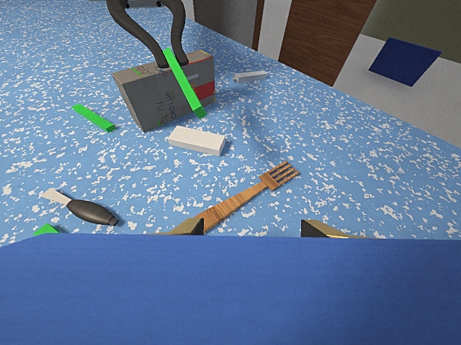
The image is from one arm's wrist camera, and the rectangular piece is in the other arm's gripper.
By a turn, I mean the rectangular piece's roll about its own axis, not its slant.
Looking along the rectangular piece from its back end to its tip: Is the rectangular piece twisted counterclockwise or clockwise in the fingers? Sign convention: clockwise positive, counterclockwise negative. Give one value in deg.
24.7
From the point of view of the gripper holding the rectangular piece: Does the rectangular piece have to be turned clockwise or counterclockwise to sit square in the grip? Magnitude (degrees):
Counterclockwise, 24.7 degrees
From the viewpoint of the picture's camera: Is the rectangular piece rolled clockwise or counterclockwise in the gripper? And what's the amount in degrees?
Counterclockwise, 24.7 degrees
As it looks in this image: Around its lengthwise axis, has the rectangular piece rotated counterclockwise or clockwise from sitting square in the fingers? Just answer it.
Counterclockwise
